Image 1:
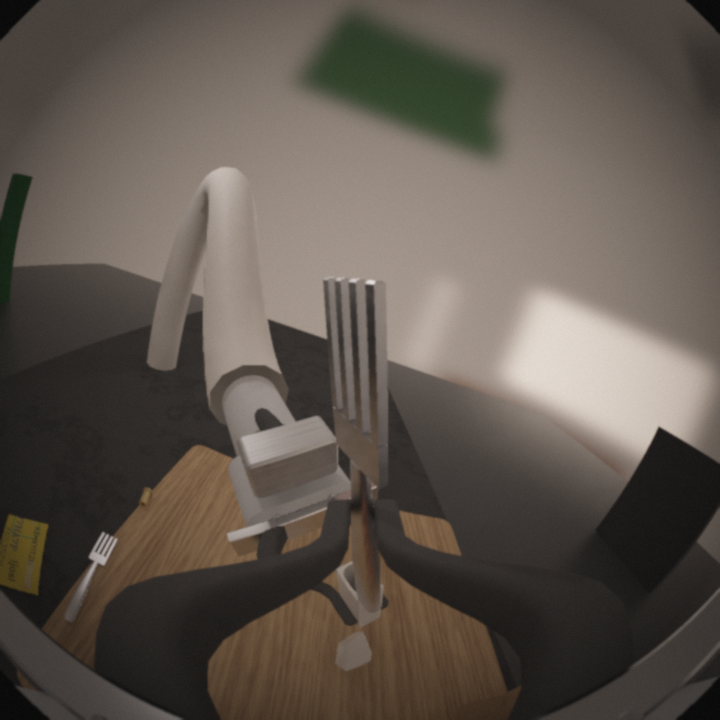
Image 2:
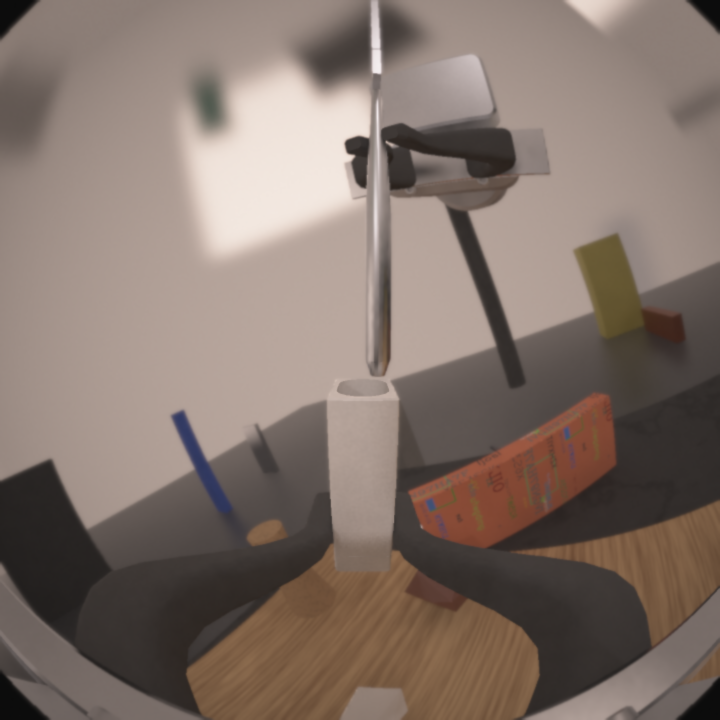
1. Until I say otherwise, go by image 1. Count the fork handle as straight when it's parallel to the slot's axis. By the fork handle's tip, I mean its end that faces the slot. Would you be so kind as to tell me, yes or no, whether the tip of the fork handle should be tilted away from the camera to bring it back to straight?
Yes
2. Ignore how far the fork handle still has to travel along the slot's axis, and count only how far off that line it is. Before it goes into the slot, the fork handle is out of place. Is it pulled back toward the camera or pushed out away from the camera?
Pulled back
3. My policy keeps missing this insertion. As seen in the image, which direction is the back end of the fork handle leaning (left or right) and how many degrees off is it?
Left, 2 degrees
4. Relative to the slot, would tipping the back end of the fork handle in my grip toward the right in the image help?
Yes
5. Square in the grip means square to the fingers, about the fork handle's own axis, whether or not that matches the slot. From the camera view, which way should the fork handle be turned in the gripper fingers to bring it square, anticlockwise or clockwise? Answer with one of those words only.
clockwise
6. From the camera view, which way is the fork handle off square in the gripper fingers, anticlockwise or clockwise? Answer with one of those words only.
anticlockwise
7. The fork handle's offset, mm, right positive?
3.7 mm
